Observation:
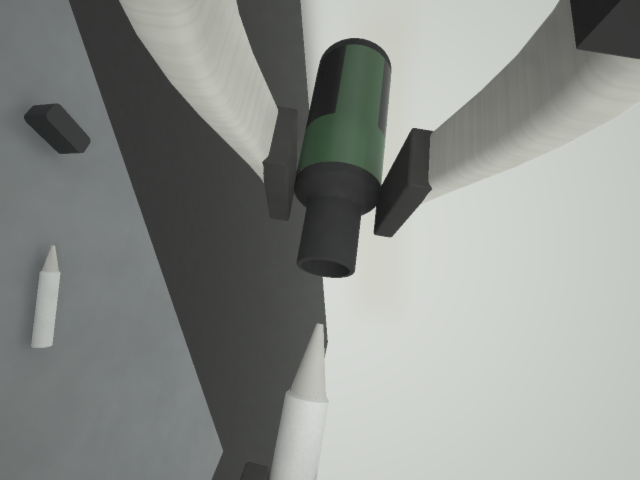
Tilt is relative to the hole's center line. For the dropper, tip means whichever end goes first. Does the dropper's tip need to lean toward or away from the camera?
It needs to lean away from the camera.
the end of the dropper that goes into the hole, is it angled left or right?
right
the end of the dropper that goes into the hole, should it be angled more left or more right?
left
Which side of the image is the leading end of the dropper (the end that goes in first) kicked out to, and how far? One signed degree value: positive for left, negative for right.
-2°
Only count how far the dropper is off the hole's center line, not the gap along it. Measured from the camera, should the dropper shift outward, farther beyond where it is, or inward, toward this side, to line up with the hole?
Inward
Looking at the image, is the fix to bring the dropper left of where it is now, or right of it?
The fix is to bring it left.
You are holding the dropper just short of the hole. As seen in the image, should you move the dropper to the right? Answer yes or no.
No
